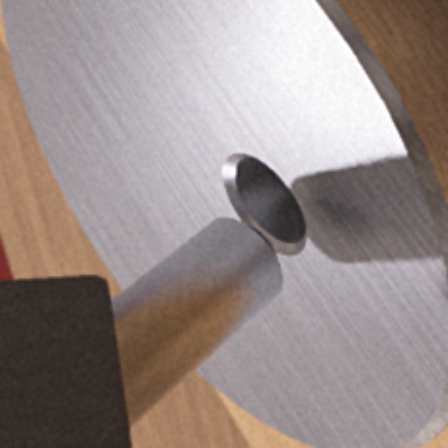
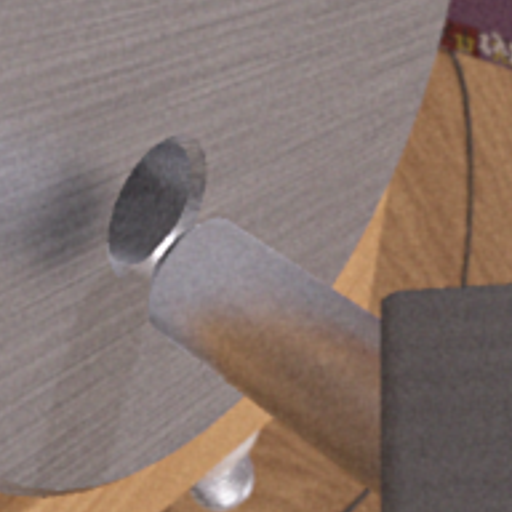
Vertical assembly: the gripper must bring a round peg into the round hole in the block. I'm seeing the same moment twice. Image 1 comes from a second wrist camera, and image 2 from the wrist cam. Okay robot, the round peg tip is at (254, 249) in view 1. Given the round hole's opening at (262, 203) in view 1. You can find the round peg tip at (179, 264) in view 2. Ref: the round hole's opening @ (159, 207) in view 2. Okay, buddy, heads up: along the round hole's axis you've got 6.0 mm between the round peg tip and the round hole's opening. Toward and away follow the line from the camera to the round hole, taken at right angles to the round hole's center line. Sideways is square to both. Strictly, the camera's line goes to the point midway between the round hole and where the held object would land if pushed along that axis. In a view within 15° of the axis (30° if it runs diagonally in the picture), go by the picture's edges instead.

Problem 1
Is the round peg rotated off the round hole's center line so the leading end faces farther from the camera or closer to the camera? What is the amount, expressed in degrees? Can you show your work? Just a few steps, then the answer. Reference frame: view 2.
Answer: If it were straight, the round peg would be seen about 60° from end-on
It's seen about 59° from end-on
Its rear end leans 60 - 59 = 1° closer to the camera, so its leading end points farther from the camera
Final answer: 1° farther

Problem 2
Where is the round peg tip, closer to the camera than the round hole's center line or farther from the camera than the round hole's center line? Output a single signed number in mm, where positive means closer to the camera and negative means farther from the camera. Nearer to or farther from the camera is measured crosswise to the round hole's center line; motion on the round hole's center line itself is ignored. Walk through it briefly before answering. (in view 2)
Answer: View 2: leading end at (179, 264), round hole at (159, 207)
View 1: leading end at (254, 249), round hole at (262, 203)
Let g be the gap along the axis, d the offset away from view 2's camera, and s the offset downward in view 2
s ≈ 3.9 mm
In view 2 it looks 3.8 mm out along the axis: 0.84 g + 0.54 d - 0.01 s = 3.8
In view 1 it looks 3.9 mm across the axis (down is positive): -0.84 d + 0.54 s = 3.9
Solving: g = 5.9 mm, d = -2.1 mm
Final answer: 2.1

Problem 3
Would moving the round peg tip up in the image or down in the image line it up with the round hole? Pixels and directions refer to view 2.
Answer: up

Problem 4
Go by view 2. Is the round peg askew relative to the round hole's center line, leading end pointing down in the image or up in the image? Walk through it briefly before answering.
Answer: Leading end at (179, 264)
20 mm back along its center line: (351, 384)
If it were straight, that would be at (367, 354)
The difference has a component of 34.5 px down in the image
At about 13.05 px/mm, that's 34.5 / 13.05 = 2.6 mm
Its rear end leans asin(2.6 / 20) = 7° that way, so its leading end points up in the image
Final answer: up

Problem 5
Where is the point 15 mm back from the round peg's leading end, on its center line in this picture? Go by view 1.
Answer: (171, 318)

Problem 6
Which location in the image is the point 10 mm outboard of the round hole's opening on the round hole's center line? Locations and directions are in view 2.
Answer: (243, 245)

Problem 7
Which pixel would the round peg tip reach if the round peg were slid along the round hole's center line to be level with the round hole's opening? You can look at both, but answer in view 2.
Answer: (129, 240)

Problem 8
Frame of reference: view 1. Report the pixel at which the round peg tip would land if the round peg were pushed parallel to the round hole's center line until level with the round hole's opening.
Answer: (289, 227)

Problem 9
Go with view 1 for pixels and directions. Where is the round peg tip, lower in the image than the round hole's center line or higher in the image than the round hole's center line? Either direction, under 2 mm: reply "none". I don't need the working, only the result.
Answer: lower

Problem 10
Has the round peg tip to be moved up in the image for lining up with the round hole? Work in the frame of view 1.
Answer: yes
